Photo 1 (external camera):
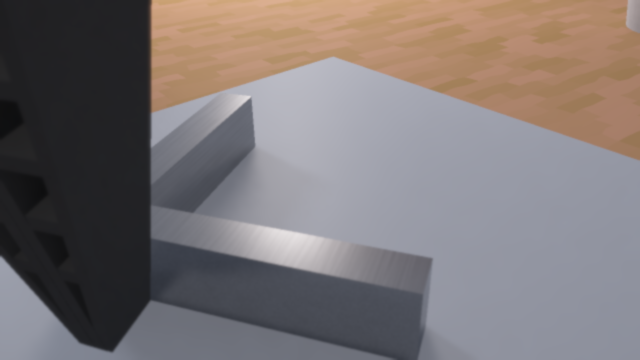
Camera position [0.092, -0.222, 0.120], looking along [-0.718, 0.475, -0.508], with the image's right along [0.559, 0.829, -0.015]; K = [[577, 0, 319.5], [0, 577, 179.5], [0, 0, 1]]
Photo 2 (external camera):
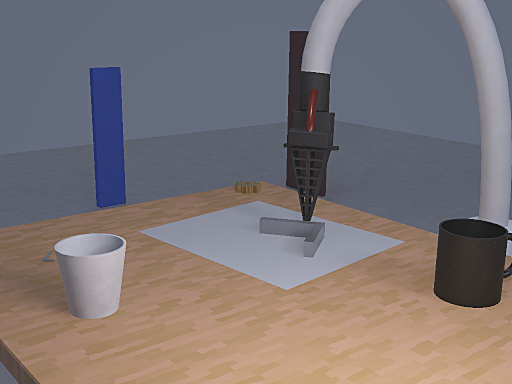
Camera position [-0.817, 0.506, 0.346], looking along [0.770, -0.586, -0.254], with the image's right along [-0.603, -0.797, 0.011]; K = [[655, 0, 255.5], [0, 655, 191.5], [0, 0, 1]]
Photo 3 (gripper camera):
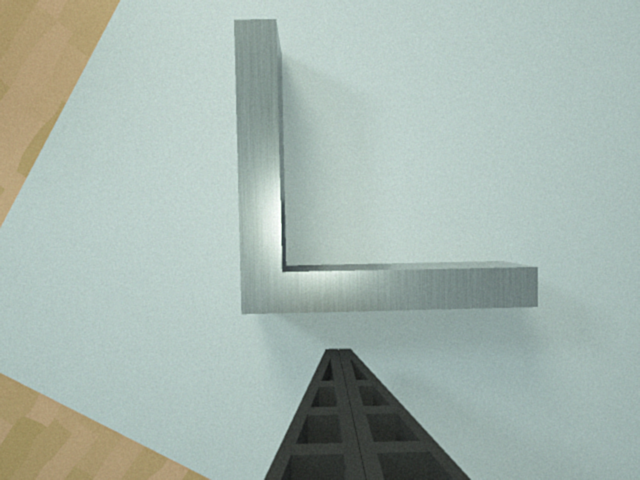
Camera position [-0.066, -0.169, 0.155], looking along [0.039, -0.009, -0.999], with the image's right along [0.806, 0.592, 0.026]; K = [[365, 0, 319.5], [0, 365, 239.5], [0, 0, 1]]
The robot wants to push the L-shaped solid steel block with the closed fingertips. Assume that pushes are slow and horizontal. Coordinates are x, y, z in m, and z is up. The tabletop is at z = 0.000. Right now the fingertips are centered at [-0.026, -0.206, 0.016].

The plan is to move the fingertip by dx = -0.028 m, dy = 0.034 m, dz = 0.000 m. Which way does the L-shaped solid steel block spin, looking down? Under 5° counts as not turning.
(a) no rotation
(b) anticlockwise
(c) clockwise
a

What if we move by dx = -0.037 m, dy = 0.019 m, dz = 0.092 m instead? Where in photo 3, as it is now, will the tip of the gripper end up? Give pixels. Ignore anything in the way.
[247, 354]
